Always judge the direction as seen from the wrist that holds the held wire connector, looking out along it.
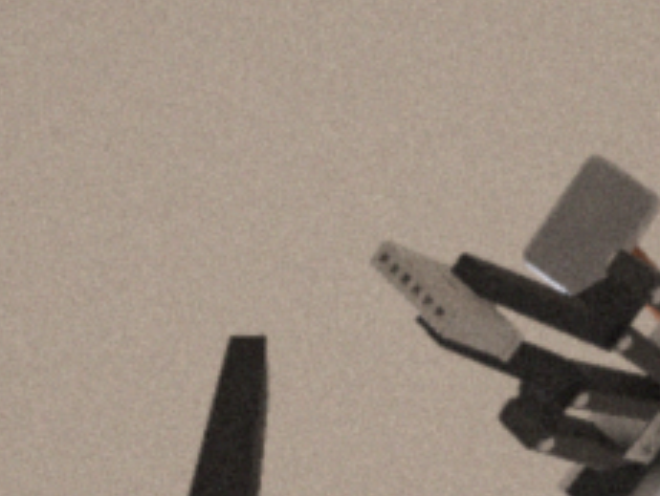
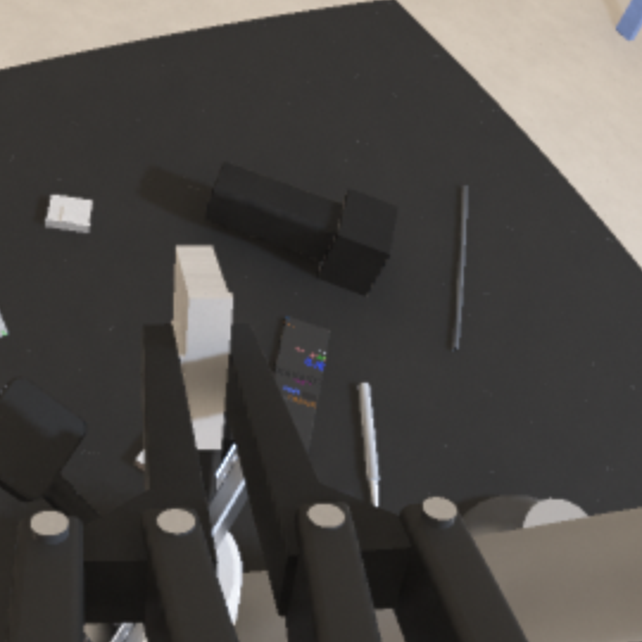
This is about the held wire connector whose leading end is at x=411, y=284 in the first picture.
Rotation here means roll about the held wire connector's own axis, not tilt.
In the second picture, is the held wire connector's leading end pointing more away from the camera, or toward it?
Away
